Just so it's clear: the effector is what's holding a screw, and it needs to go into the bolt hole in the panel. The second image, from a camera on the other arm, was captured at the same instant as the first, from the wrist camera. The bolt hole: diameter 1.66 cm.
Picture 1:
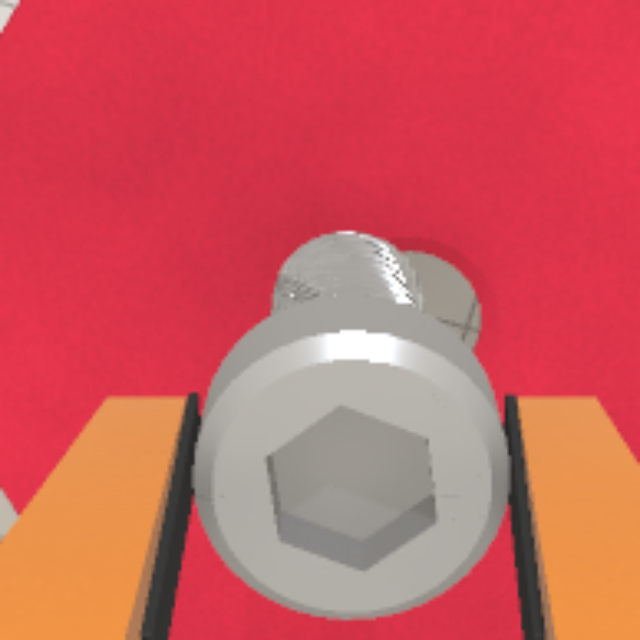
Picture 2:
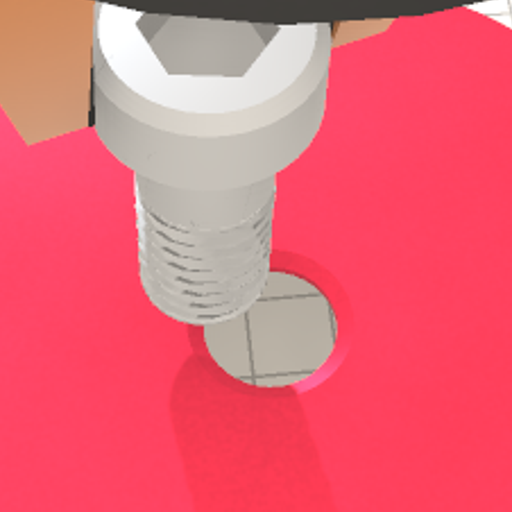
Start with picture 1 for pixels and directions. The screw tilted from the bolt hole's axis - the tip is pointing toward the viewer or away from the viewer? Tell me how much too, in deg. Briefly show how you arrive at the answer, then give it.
Tip at (346, 301)
30 mm back along its center line: (350, 410)
If it were straight, that would be at (338, 418)
The difference has a component of 7.4 px toward the viewer
At about 10.53 px/mm, that's 7.4 / 10.53 = 0.7 mm
Its tail end leans asin(0.7 / 30) = 1° that way, so its tip points away from the viewer
So: away, 1°

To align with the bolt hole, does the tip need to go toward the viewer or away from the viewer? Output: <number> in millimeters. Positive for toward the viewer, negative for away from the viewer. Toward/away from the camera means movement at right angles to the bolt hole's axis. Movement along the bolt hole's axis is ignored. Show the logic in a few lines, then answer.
Picture 1: tip at (346, 301), bolt hole at (407, 326)
Picture 2: tip at (204, 271), bolt hole at (270, 321)
Let g be the gap along the axis, d the offset away from picture 1's camera, and s the offset to the right in picture 1
s ≈ -6.6 mm
In picture 1 it looks -2.8 mm out along the axis: 0.35 g + 0.93 d + 0.05 s = -2.8
In picture 2 it looks 5.7 mm out along the axis: 0.47 g - 0.81 d + 0.34 s = 5.7
Solving: g = 7.5 mm, d = -5.5 mm
So: -5.5

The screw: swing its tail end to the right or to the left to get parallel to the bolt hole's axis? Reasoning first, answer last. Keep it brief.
Tip at (346, 301)
30 mm back along its center line: (350, 410)
If it were straight, that would be at (338, 418)
The difference has a component of 12.0 px to the right
At about 11.51 px/mm, that's 12.0 / 11.51 = 1.0 mm
Its tail end leans asin(1.0 / 30) = 2° that way, so its tip points to the left
So: left

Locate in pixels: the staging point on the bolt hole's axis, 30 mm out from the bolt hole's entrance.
(410, 439)

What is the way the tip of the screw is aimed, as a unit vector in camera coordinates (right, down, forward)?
[-0.03, -0.40, 0.92]

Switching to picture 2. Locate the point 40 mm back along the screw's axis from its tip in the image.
(207, 64)

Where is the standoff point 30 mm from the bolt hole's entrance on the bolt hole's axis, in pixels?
(274, 191)

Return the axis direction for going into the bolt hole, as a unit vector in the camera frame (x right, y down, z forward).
[-0.02, 0.58, 0.82]

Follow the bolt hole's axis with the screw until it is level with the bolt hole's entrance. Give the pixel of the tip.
(205, 301)

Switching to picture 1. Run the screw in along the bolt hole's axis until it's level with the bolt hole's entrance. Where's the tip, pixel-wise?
(348, 278)
